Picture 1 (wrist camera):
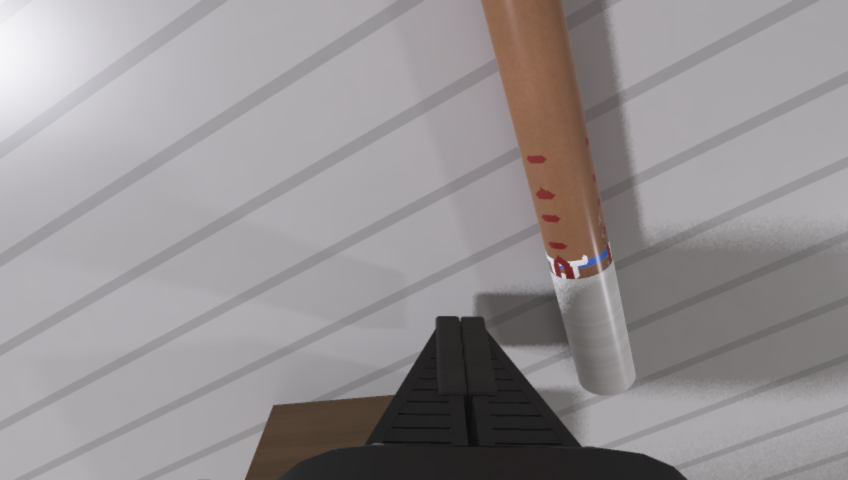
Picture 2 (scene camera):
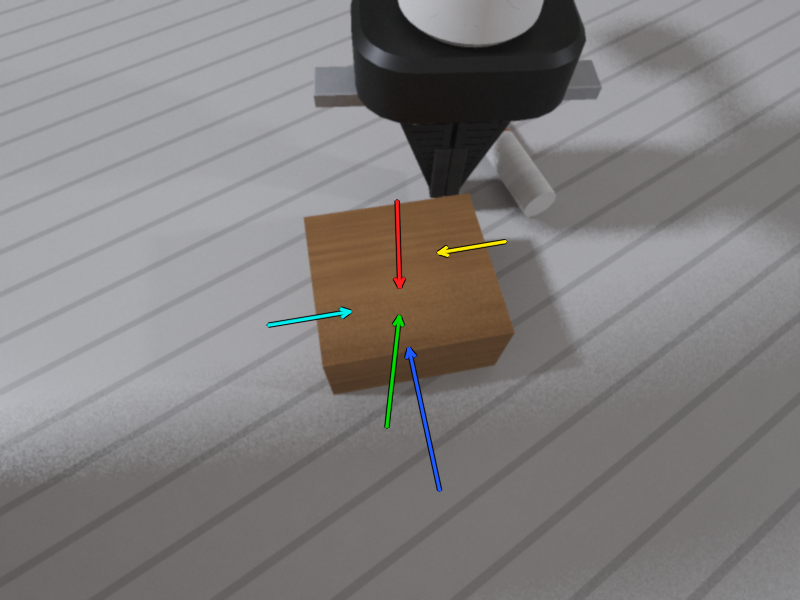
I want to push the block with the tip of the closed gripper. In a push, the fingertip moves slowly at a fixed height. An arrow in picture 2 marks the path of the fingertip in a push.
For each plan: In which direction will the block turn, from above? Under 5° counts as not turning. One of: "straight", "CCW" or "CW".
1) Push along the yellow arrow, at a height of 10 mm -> CCW
